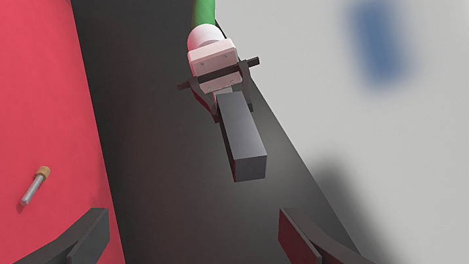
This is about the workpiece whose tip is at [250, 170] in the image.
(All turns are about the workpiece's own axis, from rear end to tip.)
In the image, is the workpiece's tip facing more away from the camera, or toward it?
toward
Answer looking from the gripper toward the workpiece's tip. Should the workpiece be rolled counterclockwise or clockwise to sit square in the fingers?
clockwise
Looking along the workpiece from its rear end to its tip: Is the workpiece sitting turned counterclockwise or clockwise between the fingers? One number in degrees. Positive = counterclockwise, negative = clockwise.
+10.8
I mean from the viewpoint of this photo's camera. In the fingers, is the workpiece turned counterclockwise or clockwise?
clockwise
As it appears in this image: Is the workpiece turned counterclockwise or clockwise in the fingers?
clockwise
